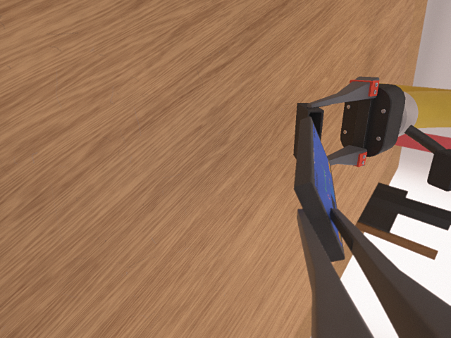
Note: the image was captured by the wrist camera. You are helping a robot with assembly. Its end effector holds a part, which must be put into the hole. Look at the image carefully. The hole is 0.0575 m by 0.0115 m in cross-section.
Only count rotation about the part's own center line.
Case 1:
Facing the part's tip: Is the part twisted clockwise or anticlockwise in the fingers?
clockwise

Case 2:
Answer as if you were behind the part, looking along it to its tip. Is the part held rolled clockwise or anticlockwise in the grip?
anticlockwise

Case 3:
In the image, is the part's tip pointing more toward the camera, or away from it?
away

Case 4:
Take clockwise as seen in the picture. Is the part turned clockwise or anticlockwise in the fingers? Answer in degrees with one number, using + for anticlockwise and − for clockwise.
+26.9
